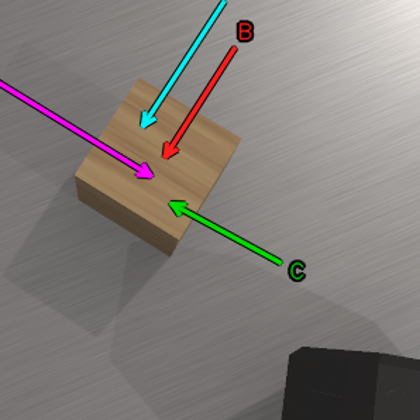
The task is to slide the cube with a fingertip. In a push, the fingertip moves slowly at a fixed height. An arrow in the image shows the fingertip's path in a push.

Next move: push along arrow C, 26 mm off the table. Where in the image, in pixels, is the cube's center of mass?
[155, 171]

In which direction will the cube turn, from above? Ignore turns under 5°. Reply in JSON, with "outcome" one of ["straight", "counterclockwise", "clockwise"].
{"outcome": "clockwise"}
